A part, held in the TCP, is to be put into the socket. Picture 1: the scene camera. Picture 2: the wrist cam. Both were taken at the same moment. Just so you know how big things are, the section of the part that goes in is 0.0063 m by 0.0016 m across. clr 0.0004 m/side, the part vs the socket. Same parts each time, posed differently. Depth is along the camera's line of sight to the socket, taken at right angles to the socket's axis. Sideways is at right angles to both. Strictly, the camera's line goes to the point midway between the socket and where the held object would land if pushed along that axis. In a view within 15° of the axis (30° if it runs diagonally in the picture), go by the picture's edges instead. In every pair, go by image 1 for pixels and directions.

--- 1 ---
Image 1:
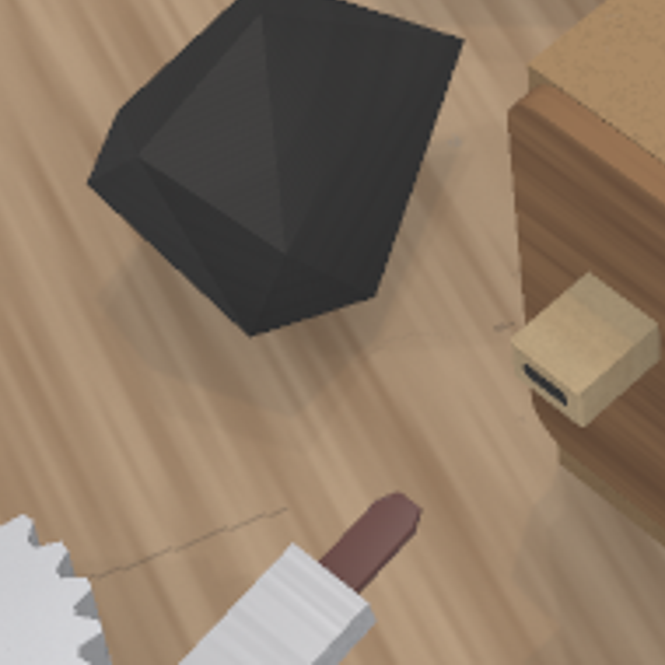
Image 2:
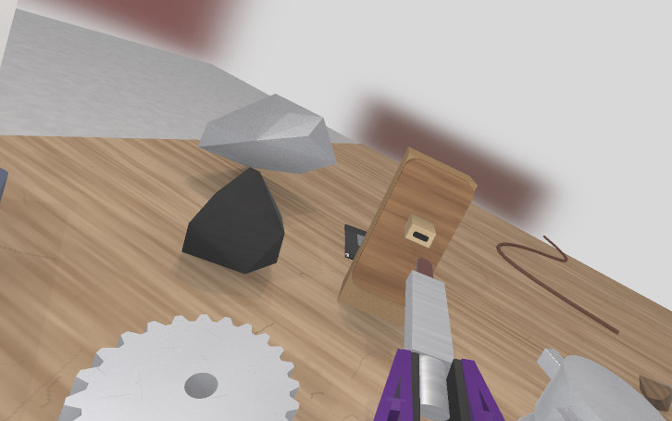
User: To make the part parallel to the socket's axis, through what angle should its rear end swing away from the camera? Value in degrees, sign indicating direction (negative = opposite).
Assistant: -7

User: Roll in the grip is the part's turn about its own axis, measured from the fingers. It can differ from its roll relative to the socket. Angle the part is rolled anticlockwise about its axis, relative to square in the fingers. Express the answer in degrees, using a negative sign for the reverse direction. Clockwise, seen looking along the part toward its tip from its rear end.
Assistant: -14
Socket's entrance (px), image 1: [545, 384]
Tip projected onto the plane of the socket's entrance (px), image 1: [544, 383]
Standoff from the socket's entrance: 23.0 mm

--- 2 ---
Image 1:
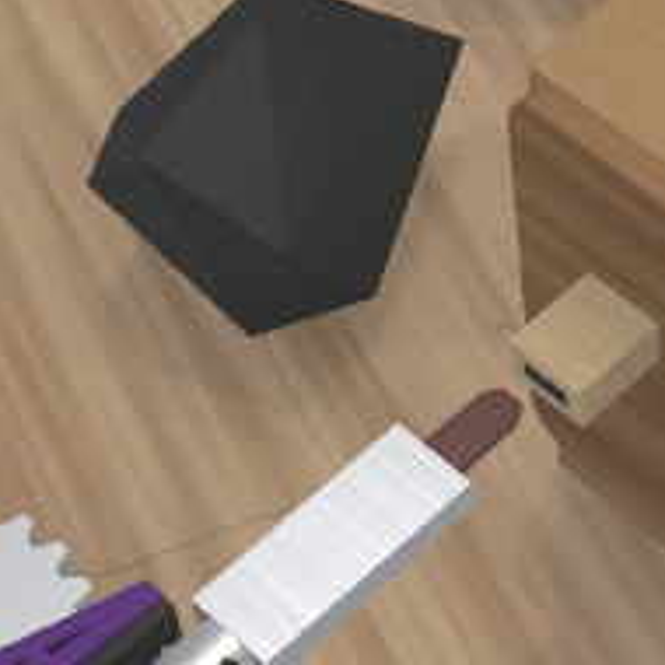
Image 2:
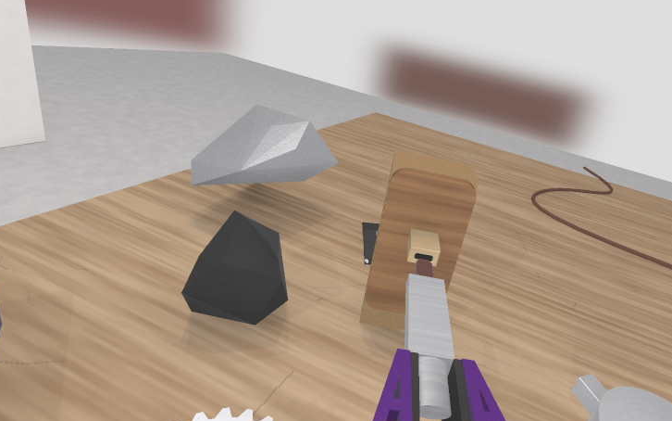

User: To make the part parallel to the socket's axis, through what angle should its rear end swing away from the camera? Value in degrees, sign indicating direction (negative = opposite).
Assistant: 0

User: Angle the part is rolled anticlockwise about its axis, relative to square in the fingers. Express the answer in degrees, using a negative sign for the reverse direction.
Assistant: -1
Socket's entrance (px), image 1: [545, 384]
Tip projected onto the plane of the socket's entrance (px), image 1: [541, 372]
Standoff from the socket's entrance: 5.0 mm

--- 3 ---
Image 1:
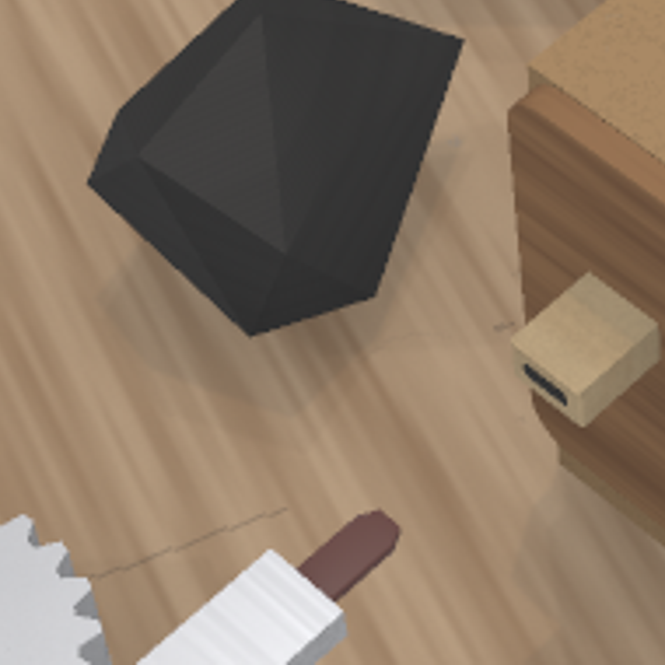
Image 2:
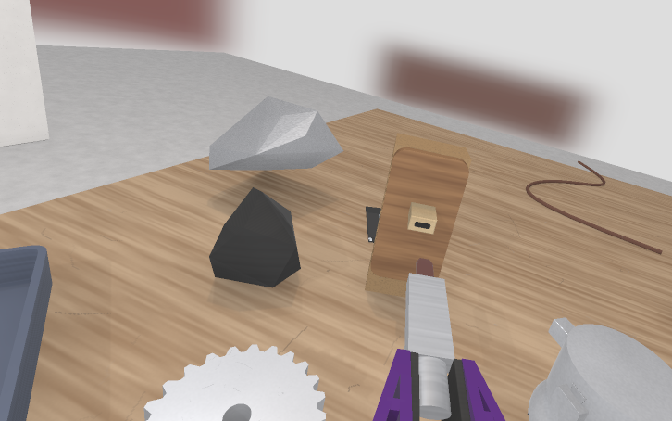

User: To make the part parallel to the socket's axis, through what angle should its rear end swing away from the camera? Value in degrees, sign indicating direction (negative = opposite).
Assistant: 0

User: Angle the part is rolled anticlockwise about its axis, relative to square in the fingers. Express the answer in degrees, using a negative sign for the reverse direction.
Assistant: 0
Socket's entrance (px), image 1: [545, 384]
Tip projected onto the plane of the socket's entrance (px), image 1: [545, 384]
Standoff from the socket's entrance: 26.5 mm

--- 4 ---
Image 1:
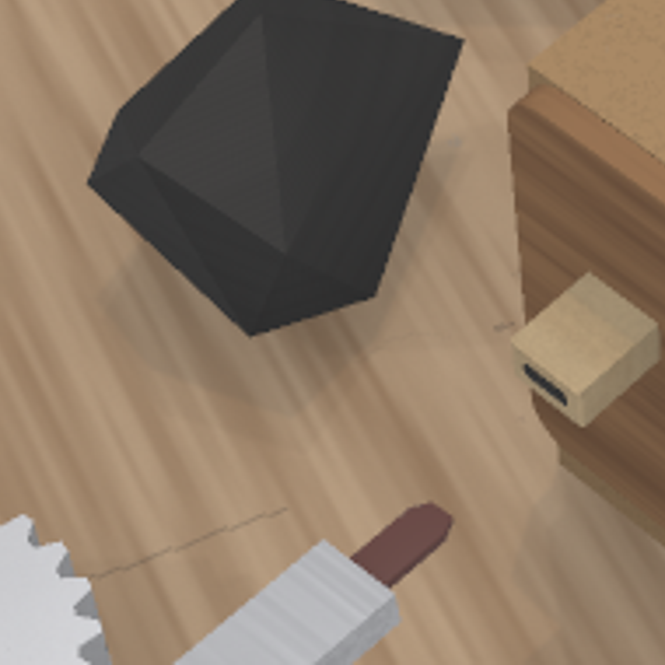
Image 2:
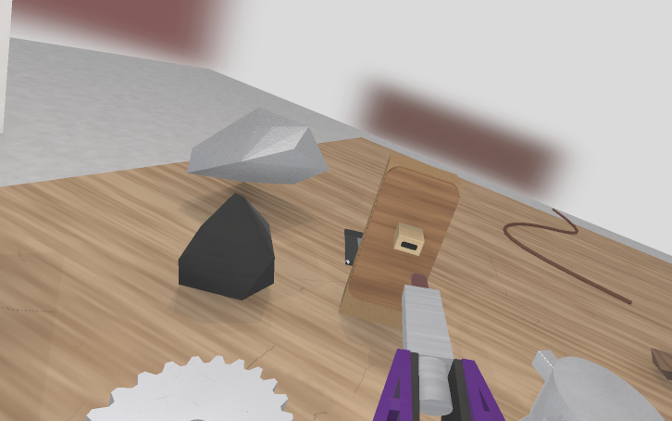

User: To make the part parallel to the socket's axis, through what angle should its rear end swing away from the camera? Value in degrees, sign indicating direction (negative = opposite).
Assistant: 2

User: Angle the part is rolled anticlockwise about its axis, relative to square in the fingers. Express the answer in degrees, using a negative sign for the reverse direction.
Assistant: 0
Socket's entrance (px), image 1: [545, 384]
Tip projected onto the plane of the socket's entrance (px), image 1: [565, 403]
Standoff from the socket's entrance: 21.1 mm
